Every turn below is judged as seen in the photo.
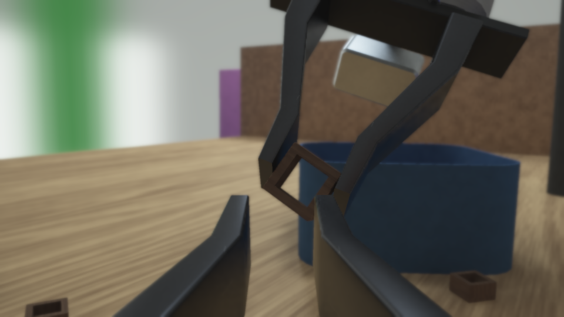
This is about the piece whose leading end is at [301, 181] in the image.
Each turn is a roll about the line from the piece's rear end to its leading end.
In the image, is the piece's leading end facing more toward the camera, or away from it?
toward

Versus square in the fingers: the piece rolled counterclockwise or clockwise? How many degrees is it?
clockwise, 14°
